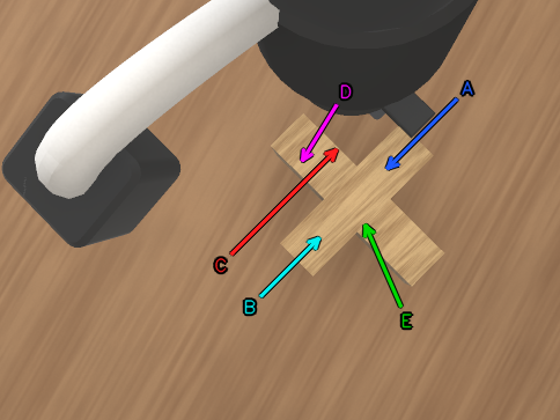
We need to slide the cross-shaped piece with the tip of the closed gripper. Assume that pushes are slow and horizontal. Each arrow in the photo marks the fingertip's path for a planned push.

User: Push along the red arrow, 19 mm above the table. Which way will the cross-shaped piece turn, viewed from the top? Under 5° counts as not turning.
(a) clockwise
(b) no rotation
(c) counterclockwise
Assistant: a
